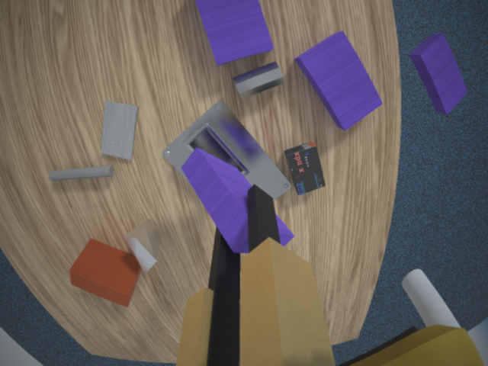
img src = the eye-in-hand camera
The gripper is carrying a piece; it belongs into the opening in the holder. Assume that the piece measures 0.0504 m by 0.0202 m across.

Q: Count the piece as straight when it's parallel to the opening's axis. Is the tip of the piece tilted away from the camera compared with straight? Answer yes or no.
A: no
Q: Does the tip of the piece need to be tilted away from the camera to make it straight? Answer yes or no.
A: yes
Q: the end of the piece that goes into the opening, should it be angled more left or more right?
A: right
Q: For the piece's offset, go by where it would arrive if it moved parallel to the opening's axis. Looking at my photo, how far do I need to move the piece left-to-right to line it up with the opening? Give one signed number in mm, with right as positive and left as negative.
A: +3 mm
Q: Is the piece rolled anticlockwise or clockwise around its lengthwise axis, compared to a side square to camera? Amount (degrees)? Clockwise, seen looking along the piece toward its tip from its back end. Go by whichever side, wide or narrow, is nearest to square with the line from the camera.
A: anticlockwise, 21°
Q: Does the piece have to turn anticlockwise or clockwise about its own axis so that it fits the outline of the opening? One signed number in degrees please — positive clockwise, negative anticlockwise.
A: 9
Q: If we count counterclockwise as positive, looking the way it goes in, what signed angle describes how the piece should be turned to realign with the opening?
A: -9°
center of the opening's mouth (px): (216, 158)
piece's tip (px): (211, 168)
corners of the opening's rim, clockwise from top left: (188, 145), (206, 130), (243, 171), (226, 184)
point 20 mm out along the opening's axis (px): (214, 166)
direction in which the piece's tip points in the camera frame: [-0.52, -0.62, 0.59]
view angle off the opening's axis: 20°
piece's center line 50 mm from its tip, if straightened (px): (204, 197)
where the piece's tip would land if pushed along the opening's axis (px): (213, 158)
